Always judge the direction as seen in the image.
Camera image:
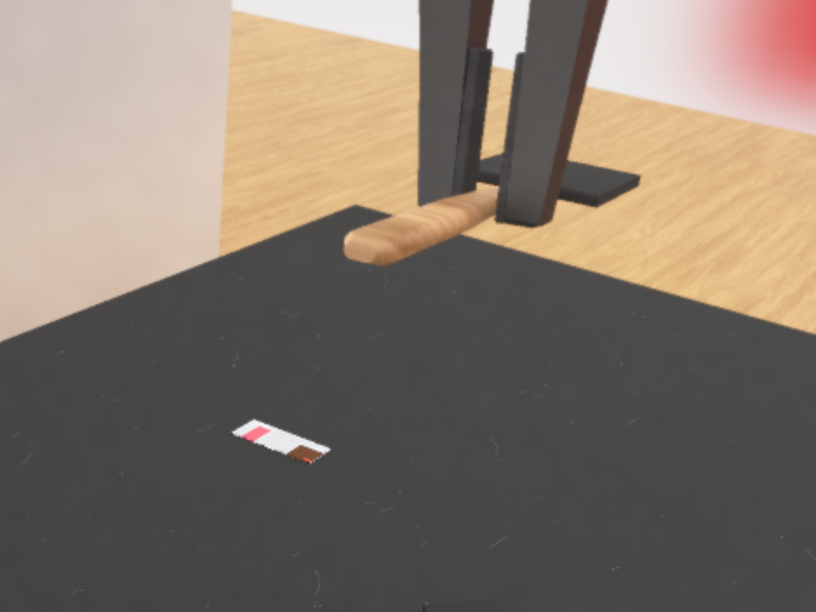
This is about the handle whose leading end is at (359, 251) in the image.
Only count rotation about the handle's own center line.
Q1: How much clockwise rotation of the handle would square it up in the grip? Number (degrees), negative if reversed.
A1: -4
